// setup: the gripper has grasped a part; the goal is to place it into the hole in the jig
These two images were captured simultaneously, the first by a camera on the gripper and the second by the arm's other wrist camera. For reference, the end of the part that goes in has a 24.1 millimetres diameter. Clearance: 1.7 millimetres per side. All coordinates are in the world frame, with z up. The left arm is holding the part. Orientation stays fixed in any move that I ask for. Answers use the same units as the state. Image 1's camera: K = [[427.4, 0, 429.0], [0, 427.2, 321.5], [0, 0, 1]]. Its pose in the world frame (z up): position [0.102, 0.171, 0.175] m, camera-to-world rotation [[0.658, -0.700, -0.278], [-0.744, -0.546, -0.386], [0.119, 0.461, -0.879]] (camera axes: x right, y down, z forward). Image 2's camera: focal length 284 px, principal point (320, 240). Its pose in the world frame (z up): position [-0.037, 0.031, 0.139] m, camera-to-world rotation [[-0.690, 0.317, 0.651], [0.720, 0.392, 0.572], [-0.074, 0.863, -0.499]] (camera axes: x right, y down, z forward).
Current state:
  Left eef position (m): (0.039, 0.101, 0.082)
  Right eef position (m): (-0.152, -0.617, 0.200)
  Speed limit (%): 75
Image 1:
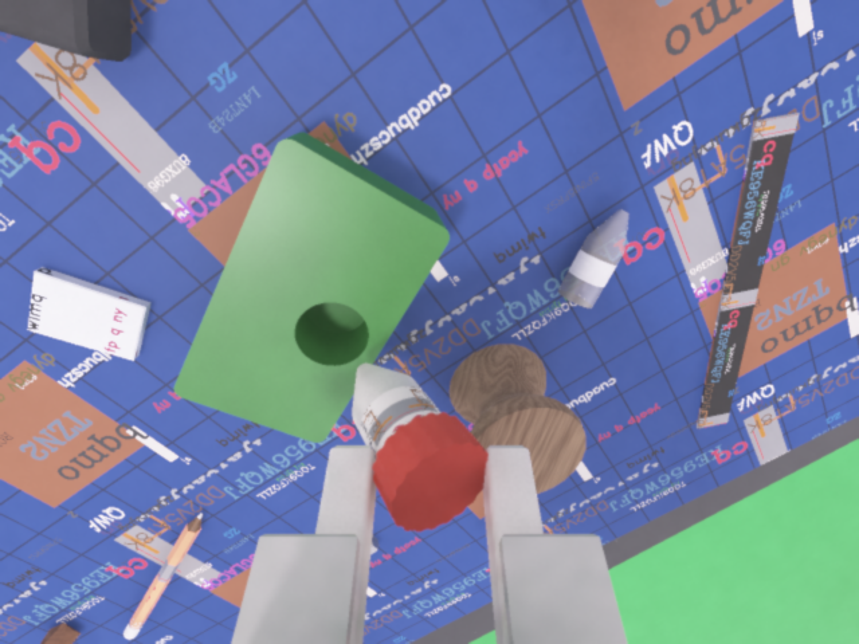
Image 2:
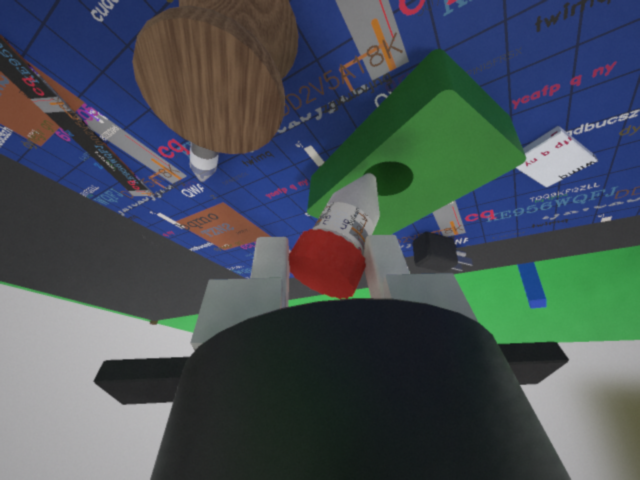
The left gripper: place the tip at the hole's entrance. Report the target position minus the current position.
(0.000, 0.016, -0.009)
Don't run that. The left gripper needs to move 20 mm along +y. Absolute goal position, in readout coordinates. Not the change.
(0.039, 0.121, 0.082)
